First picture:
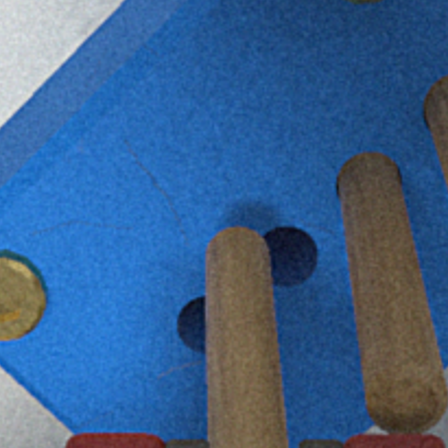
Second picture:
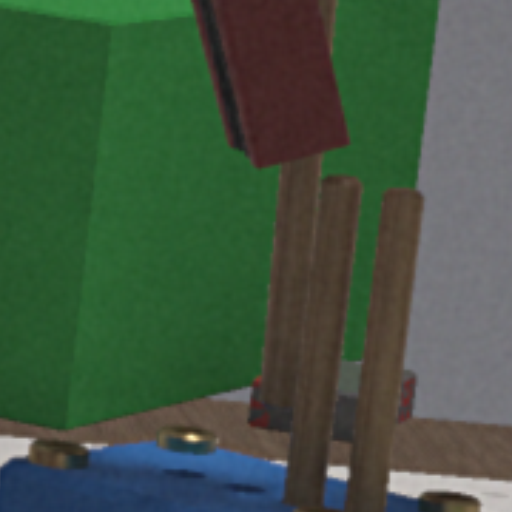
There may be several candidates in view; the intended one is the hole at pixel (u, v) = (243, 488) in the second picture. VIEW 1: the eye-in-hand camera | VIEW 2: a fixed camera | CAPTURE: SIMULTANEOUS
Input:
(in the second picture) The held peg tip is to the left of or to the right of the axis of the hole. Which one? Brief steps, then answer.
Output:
Tip at (278, 407), hole at (243, 488)
Gap along the axis ≈ 8.8 mm
Pushed straight in, it lands at (269, 484)
Its miss has a component of 25.6 px right
Scale that way ≈ 9.17 px/mm
Offset = 25.6 / 9.17 = 2.8 mm
So: right
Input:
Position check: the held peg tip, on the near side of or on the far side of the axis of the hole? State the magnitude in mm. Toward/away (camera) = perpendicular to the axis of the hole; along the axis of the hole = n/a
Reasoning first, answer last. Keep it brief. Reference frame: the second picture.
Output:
The second picture: tip at (278, 407), hole at (243, 488)
The first picture: tip at (236, 253), hole at (286, 257)
Let g be the gap along the axis, d the offset away from the second picture's camera, and s the offset to the right in the second picture
s ≈ 2.8 mm
In the second picture it looks 9.4 mm out along the axis: 0.98 g + 0.18 d = 9.4
In the first picture it looks -3.4 mm across the axis (right is positive): -0.97 d + 0.25 s = -3.4
Solving: g = 8.8 mm, d = 4.2 mm
So: far side, 4.2 mm
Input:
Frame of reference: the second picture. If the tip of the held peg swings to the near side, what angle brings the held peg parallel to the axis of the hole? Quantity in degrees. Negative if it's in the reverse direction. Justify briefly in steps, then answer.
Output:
If it were straight, the held peg would be seen about 80° from end-on
It's seen about 78° from end-on
Its back end leans 80 - 78 = 2° to the near side, so its tip points to the far side
So: 2
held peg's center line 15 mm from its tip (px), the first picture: (242, 350)
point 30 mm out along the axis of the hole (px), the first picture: (293, 441)
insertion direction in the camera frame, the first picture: [0.04, -0.56, 0.83]
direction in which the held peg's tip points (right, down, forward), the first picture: [0.00, -0.59, 0.80]
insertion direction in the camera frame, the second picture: [-0.09, 0.98, 0.18]
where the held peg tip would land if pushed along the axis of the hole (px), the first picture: (238, 210)
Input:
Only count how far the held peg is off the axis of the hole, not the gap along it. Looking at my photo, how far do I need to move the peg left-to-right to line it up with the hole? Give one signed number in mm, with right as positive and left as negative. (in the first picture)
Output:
+3.6 mm
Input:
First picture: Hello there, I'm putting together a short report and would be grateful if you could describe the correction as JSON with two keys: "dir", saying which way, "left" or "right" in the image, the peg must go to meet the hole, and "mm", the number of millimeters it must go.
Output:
{"dir": "right", "mm": 3.6}
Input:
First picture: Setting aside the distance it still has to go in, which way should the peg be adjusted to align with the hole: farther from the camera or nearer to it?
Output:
Farther
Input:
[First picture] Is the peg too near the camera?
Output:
Yes
